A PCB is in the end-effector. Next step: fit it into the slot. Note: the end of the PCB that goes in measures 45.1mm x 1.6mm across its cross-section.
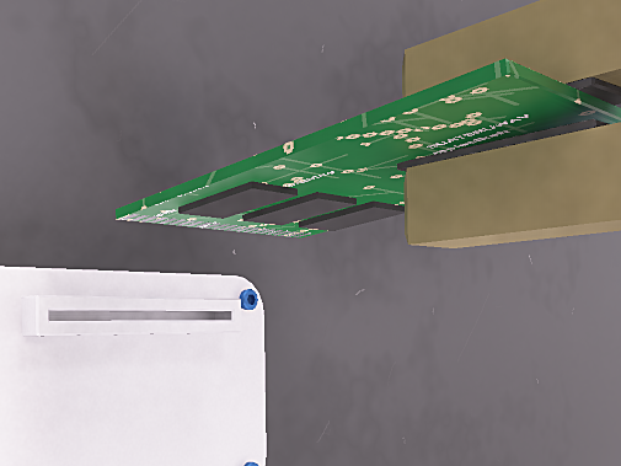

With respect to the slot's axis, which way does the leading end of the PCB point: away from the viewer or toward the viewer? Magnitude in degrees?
toward, 4 deg

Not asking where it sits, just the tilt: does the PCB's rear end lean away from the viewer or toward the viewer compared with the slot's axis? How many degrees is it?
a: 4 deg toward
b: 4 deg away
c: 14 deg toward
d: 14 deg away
b

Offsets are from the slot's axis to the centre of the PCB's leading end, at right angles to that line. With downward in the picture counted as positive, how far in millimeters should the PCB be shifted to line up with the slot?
+15 mm

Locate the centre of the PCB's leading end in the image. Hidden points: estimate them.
(216, 225)

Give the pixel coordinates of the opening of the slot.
(149, 315)

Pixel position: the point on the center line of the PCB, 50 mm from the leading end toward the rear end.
(503, 137)

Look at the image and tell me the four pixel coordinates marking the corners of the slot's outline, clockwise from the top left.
(50, 310), (233, 311), (233, 320), (50, 320)

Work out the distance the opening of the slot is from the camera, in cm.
15.1 cm

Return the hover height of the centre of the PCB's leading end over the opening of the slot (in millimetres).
22 mm

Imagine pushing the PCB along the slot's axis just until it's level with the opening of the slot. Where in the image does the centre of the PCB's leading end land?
(144, 238)
